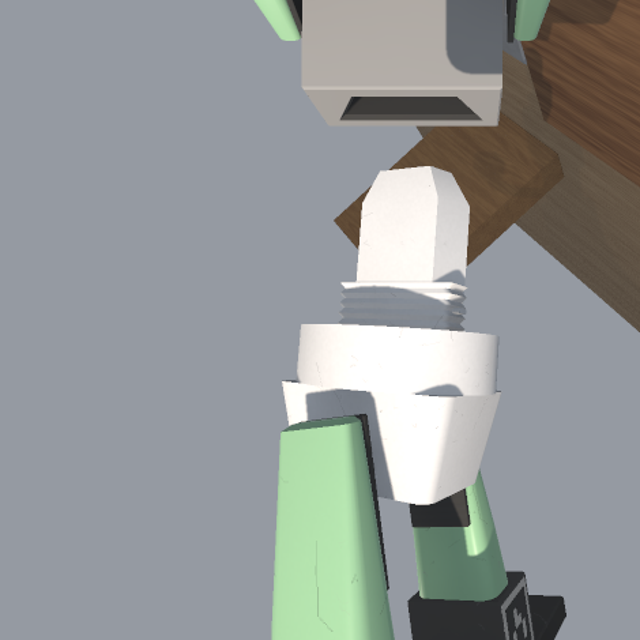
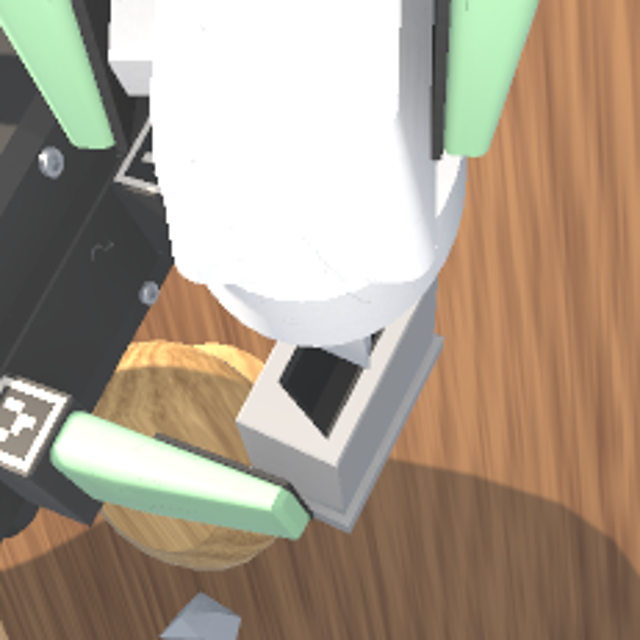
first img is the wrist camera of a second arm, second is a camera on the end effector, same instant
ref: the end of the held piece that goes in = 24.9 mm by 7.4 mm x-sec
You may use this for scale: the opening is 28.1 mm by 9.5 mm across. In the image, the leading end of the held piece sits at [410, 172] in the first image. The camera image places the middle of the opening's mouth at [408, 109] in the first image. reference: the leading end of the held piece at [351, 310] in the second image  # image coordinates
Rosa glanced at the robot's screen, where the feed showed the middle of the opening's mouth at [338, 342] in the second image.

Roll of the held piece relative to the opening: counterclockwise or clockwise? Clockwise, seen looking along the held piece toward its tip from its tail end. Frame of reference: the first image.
counterclockwise

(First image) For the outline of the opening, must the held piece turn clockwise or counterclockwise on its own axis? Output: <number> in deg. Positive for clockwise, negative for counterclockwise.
+24

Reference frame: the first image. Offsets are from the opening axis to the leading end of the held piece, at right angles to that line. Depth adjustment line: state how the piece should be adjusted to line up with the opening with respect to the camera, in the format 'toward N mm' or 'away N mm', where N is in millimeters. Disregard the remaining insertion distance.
toward 2.8 mm

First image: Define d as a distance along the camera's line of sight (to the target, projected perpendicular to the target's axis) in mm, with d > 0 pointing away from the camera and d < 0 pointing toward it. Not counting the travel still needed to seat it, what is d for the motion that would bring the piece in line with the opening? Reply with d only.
-2.8

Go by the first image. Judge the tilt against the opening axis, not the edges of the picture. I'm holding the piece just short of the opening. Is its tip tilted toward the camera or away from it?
Away from the camera.

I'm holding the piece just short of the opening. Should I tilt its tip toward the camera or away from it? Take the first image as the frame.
Toward the camera.

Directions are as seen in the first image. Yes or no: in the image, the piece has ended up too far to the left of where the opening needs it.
No

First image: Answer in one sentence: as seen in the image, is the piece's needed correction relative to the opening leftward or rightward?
Its needed correction is leftward.
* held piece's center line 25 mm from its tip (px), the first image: [402, 290]
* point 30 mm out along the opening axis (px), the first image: [407, 254]
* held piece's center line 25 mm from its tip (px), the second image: [330, 217]
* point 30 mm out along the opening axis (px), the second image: [325, 236]
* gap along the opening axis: 12.3 mm
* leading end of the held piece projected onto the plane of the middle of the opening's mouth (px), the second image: [354, 348]
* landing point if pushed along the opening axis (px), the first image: [411, 115]

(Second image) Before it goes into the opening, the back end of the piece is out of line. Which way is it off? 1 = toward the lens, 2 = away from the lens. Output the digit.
1

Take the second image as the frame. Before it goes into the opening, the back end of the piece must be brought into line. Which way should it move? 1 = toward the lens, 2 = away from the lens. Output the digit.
2

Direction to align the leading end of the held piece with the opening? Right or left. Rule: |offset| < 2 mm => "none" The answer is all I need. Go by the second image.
left

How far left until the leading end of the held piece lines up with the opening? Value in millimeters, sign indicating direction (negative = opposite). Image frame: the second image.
+2.6
